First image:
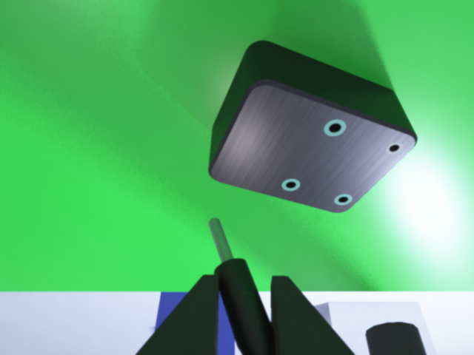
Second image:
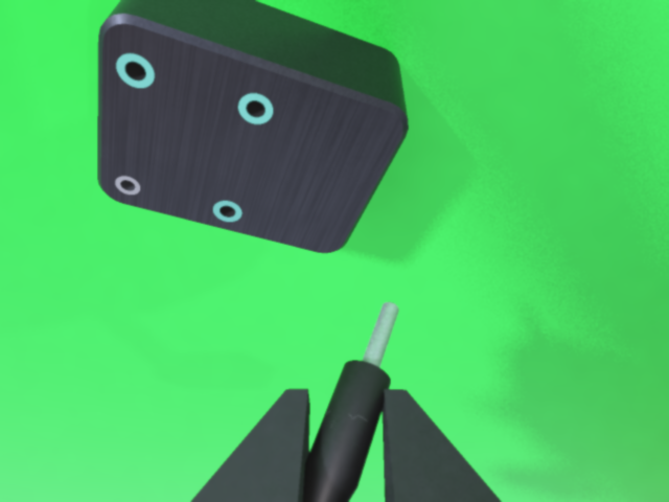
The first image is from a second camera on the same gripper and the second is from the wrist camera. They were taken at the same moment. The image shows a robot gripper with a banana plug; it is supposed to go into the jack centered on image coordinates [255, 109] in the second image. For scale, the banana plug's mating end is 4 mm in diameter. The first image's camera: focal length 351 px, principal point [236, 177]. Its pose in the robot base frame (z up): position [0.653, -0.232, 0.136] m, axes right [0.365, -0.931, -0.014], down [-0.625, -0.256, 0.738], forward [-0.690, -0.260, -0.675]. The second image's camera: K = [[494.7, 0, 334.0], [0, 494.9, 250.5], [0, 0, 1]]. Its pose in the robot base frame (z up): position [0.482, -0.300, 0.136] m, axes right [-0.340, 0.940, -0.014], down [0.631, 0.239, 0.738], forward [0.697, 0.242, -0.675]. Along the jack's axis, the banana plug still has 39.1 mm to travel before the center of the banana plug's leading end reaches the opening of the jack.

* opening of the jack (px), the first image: [290, 184]
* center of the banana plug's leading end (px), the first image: [213, 220]
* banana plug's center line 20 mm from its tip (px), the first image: [232, 274]
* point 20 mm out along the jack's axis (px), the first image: [295, 221]
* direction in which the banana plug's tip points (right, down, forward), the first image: [-0.32, -0.69, 0.65]
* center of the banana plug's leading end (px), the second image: [391, 305]
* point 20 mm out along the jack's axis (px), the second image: [244, 160]
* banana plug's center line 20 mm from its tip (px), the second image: [364, 383]
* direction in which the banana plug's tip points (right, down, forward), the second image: [0.35, -0.70, 0.62]
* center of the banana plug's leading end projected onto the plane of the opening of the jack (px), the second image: [382, 191]
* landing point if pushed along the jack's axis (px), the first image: [219, 140]
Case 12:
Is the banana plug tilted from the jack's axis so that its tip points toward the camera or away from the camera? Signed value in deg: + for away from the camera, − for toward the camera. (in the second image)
-2
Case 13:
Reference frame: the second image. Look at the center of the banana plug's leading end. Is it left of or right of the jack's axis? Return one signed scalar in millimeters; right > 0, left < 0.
33.8
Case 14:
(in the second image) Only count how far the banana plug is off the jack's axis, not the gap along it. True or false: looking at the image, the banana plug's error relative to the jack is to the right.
True
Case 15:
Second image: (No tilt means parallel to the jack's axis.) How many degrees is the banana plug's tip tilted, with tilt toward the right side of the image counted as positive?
19°
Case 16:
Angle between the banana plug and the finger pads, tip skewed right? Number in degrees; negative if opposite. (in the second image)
20
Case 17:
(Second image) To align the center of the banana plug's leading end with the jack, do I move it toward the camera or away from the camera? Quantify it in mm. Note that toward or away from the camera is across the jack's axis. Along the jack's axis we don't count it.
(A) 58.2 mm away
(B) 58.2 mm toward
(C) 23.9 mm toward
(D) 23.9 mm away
C
